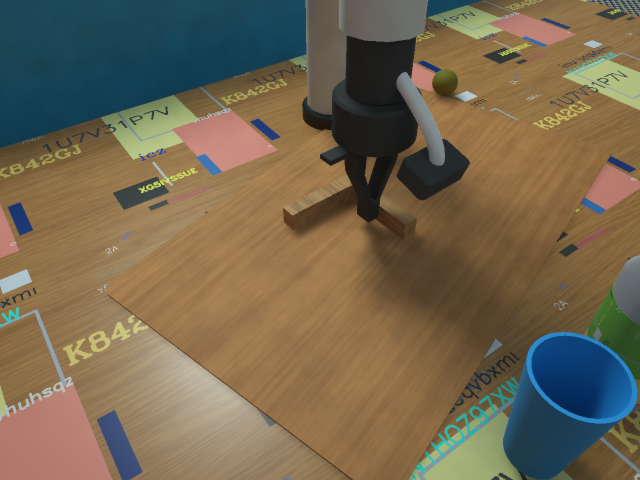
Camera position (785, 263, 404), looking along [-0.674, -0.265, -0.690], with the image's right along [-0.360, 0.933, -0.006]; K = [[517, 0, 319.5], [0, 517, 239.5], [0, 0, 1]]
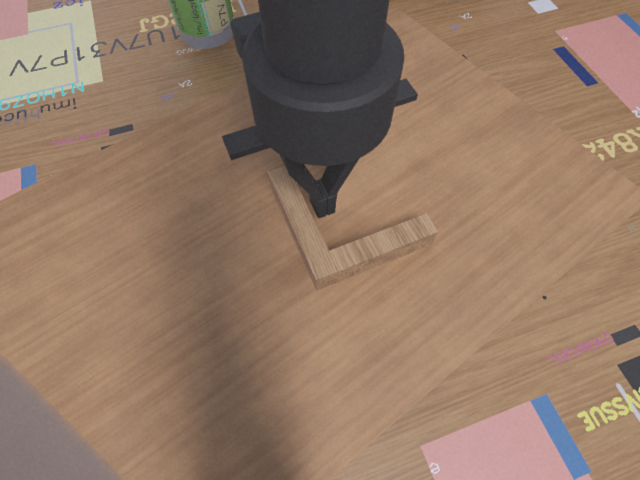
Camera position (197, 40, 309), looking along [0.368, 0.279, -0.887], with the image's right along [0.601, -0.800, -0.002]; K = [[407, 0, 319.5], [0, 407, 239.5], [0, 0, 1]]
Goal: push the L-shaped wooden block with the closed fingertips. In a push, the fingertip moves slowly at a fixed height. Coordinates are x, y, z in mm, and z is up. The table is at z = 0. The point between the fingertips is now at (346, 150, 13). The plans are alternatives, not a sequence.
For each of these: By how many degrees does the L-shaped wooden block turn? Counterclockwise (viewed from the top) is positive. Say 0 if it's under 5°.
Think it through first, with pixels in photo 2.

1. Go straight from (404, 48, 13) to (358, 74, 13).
Center of mass: (336, 235)
Path: (462, 222) to (406, 244)
Looking along the push, its line passes 31 mm left of the center of mass.
Pushing on the left turns it clockwise.
Answer: -7

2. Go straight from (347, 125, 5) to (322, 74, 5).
Center of mass: (336, 235)
Path: (345, 226) to (380, 282)
Looking along the push, its line passes 13 mm left of the center of mass.
Pushing on the left turns it clockwise.
Answer: -7
